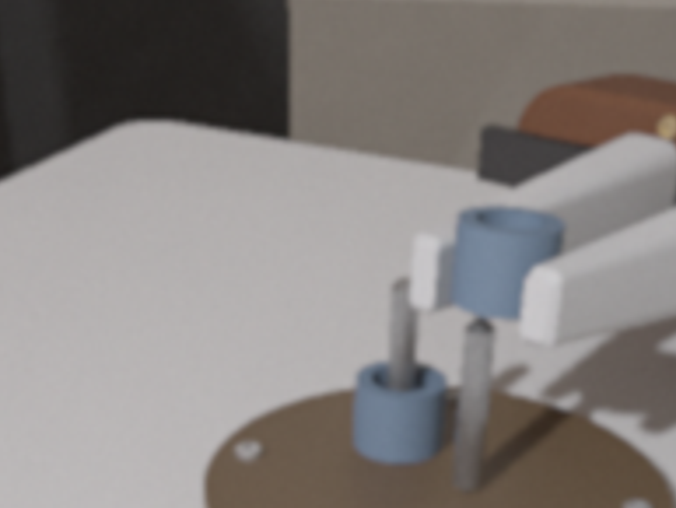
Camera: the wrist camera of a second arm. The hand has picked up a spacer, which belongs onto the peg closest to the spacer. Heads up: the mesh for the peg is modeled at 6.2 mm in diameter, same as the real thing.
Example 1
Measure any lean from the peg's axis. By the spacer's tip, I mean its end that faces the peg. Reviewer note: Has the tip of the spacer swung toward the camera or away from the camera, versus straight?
The tip has swung 4° toward the camera.

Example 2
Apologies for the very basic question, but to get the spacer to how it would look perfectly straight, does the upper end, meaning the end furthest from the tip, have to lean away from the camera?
No

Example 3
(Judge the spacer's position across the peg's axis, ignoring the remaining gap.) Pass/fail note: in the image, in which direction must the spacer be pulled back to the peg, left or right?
Left

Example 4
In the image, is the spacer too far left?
No

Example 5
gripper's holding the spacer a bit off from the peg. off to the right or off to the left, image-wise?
to the right

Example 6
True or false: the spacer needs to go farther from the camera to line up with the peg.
True

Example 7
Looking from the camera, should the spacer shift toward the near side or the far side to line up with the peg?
Far side

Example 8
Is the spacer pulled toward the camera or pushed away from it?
pulled
